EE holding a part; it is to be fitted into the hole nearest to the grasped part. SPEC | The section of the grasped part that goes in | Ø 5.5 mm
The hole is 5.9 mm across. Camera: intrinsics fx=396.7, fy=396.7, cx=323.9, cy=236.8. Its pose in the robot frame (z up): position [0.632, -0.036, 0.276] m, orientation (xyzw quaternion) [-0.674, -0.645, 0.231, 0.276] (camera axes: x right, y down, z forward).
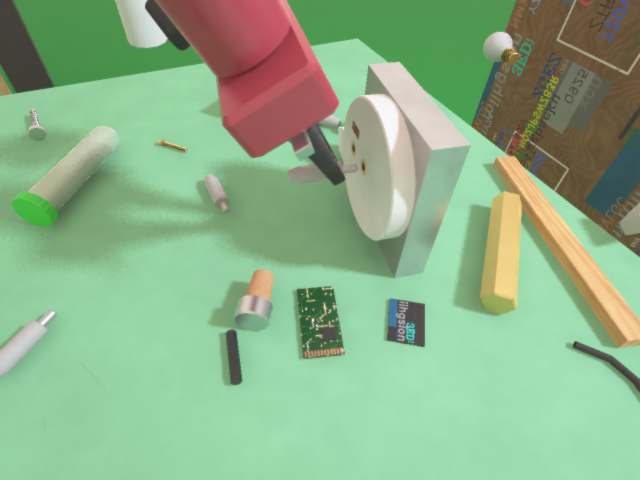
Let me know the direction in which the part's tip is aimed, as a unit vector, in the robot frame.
[-0.18, 0.98, 0.00]
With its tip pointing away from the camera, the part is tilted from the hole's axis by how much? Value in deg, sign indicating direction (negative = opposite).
-1
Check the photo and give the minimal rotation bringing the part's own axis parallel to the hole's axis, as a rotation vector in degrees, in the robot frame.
[0, 0, 1]
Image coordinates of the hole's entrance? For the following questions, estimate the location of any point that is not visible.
(363, 166)
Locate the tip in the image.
(356, 167)
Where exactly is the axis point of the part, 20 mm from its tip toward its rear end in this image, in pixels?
(327, 171)
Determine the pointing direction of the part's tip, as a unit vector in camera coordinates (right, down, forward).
[0.97, -0.15, 0.19]
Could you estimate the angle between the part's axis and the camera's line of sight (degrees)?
73
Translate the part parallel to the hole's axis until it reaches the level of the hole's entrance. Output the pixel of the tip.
(363, 167)
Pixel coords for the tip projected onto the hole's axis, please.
(356, 167)
